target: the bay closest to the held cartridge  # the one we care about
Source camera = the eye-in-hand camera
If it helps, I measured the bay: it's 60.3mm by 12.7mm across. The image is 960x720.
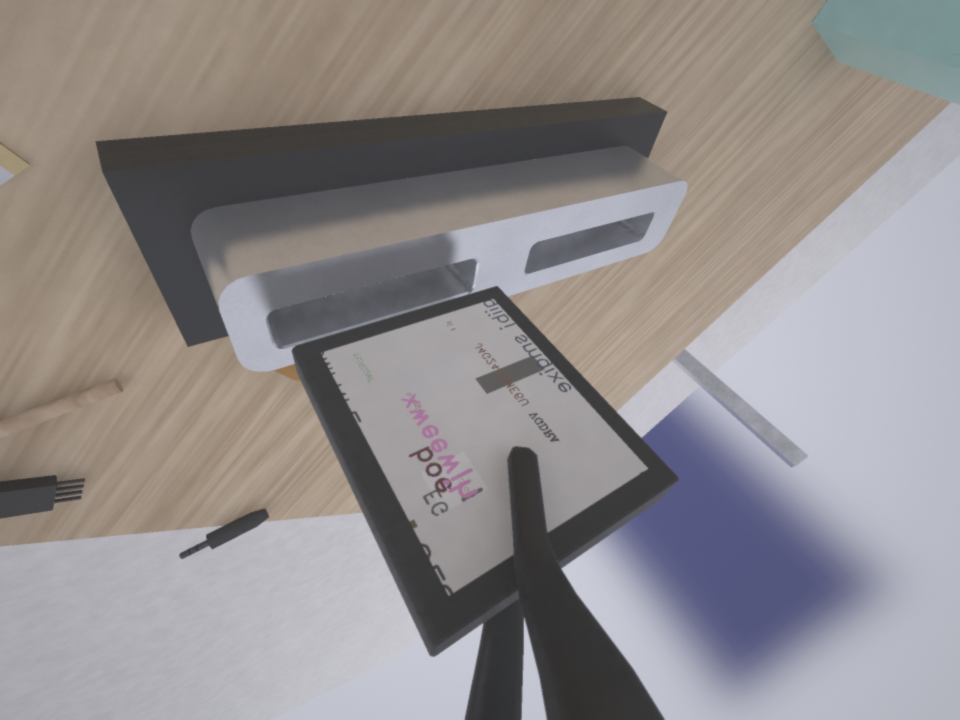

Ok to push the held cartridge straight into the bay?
Yes. It's lined up and straight, so guide it straight in.
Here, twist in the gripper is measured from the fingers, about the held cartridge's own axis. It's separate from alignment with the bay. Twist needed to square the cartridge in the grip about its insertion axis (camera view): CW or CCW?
CW
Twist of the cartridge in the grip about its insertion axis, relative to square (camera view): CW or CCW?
CCW
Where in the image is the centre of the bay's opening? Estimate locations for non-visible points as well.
[384, 300]
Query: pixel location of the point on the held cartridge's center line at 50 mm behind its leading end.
[513, 478]
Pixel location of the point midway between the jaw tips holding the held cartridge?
[510, 470]
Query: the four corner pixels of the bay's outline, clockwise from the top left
[266, 313], [478, 258], [473, 291], [276, 349]
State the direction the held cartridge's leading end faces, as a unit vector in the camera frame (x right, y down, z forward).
[-0.53, -0.67, 0.52]
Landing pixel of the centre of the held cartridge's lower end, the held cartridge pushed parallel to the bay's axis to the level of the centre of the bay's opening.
[387, 300]
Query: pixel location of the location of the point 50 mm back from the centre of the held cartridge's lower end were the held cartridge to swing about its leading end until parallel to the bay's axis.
[513, 478]
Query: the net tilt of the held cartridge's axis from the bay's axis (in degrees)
0 degrees
